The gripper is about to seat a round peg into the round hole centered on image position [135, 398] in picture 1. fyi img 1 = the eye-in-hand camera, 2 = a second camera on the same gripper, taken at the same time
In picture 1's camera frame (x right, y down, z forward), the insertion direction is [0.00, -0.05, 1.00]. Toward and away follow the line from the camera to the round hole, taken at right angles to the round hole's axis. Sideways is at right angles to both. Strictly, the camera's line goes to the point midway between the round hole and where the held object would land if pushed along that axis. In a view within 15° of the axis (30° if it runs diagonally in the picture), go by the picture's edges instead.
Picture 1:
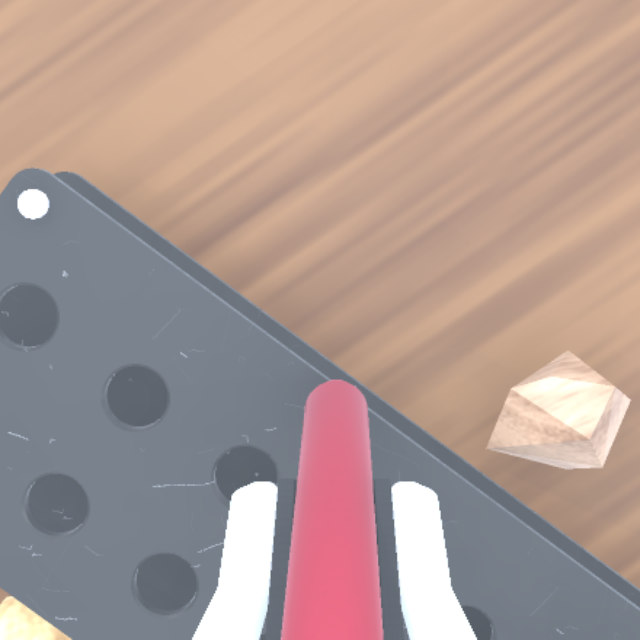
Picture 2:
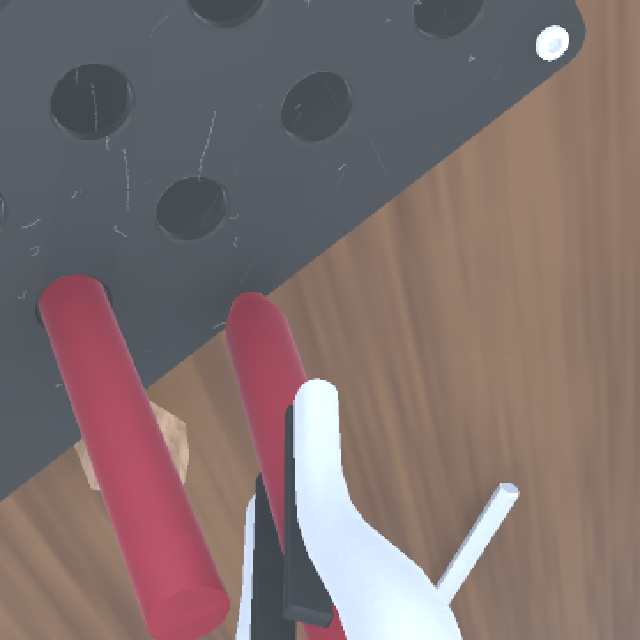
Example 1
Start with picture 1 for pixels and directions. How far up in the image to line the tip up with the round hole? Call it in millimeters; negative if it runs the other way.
-0.5

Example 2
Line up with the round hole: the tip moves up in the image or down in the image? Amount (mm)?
Down, 0.5 mm

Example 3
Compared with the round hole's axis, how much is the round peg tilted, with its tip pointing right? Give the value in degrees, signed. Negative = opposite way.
+1

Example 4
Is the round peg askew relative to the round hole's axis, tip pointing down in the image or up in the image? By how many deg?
Up, 9°

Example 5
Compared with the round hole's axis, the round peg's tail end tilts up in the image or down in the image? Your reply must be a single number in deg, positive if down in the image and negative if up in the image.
+9

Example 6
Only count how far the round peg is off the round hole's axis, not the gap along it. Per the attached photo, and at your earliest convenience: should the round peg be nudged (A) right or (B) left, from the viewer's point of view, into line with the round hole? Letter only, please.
B

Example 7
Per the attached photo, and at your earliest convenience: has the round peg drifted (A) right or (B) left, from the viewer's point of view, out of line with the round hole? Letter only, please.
A

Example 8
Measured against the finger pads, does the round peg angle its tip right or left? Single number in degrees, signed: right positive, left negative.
0

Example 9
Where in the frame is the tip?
[336, 396]

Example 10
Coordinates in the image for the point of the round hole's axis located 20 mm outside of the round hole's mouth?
[107, 426]

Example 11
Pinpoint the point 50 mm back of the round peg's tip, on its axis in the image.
[333, 554]

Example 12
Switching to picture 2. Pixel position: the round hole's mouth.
[318, 109]

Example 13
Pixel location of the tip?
[249, 307]

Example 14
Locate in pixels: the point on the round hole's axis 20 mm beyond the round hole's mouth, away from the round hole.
[372, 184]

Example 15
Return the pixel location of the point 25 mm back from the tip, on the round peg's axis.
[279, 407]

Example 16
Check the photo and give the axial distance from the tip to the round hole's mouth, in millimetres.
1.1 mm

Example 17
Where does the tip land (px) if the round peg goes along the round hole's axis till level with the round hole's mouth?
[247, 303]

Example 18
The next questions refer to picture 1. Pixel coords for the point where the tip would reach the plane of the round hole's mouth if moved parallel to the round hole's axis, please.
[336, 395]
